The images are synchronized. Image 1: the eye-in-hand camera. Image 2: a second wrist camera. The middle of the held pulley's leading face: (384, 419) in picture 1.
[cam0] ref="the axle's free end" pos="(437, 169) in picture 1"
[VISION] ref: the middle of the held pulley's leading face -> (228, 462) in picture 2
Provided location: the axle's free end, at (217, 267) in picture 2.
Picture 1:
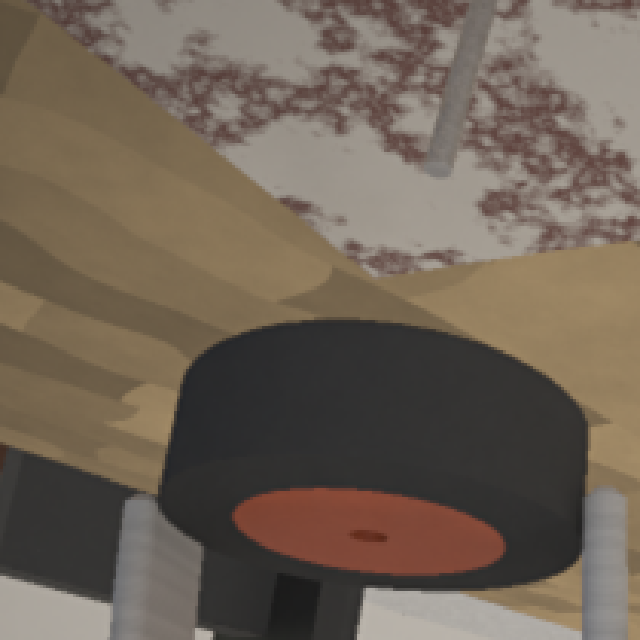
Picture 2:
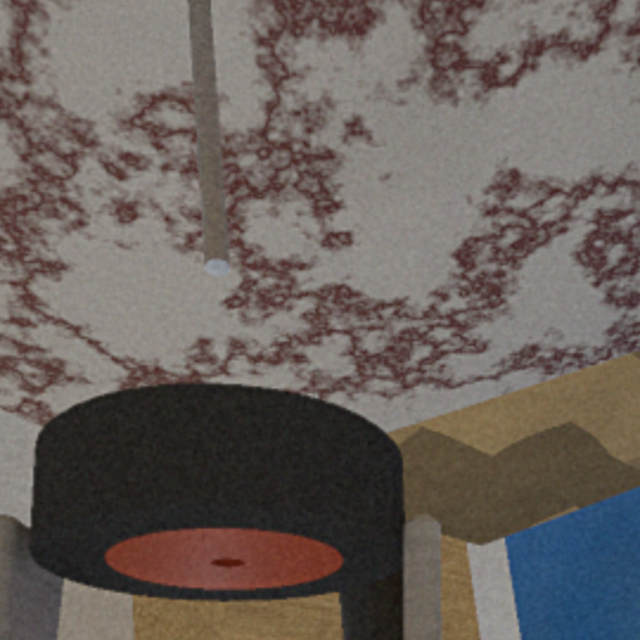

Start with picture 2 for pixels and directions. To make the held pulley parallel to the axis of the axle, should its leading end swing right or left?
Left
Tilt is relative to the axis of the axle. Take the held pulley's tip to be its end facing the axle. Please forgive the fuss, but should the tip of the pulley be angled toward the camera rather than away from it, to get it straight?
No
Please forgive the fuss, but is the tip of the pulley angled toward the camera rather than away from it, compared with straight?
Yes
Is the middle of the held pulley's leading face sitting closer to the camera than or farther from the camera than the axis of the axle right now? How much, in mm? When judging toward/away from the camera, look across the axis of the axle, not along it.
3 mm closer
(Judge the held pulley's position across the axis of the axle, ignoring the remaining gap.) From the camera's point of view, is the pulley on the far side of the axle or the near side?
The near side
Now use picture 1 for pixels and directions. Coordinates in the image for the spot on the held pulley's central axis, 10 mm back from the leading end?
(373, 498)
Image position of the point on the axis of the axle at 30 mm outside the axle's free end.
(387, 377)
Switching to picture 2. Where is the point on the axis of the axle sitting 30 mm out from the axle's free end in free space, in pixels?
(229, 443)
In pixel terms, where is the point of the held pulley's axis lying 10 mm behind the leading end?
(228, 530)
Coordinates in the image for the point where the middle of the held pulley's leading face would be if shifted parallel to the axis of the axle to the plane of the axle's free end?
(214, 255)
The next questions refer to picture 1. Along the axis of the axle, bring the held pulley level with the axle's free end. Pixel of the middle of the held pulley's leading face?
(439, 181)
